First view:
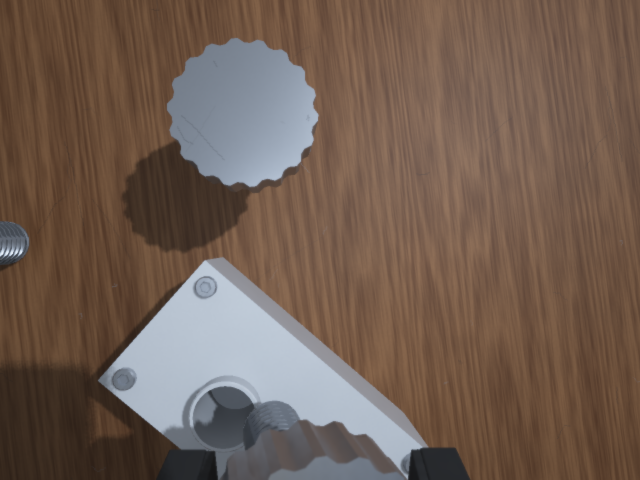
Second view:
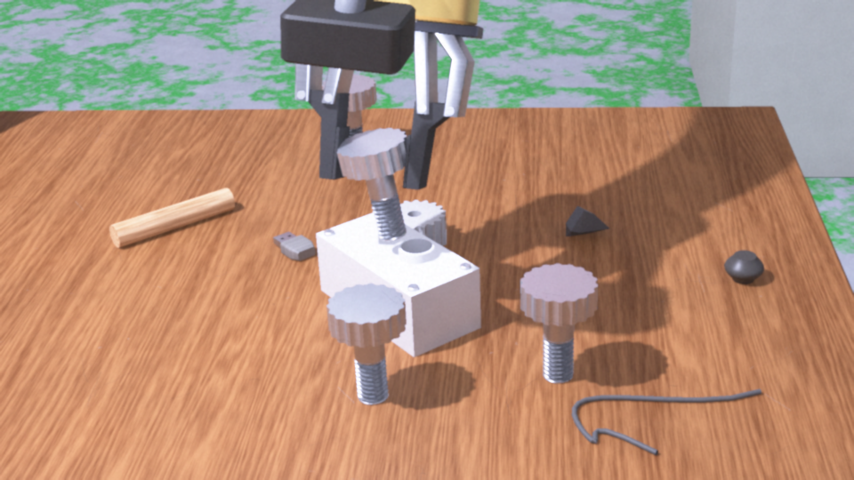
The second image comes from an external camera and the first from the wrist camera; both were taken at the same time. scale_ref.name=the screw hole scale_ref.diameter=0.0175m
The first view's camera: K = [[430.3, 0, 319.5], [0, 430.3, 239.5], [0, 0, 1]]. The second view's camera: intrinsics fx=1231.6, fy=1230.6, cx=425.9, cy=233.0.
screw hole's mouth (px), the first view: (224, 417)
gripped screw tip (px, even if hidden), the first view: (271, 428)
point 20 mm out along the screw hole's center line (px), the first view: (212, 451)
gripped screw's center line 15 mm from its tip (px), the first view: (280, 455)
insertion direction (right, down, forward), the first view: [-0.08, 0.02, 1.00]
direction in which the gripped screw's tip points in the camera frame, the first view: [-0.24, 0.01, 0.97]
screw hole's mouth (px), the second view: (416, 246)
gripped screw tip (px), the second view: (393, 235)
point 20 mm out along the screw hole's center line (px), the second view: (414, 213)
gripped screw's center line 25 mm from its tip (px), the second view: (383, 194)
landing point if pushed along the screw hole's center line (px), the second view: (393, 243)
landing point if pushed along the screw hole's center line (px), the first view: (272, 420)
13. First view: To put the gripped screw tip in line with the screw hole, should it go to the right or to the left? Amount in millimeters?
13 mm left
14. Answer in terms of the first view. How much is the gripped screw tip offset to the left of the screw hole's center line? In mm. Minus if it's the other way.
-13
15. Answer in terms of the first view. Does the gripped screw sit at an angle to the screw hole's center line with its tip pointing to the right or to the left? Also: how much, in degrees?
9° left
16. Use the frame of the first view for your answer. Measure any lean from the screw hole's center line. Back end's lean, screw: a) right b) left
a
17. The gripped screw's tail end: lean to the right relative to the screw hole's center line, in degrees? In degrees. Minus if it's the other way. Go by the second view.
-9
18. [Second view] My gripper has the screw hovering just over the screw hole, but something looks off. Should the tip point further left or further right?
Further left.
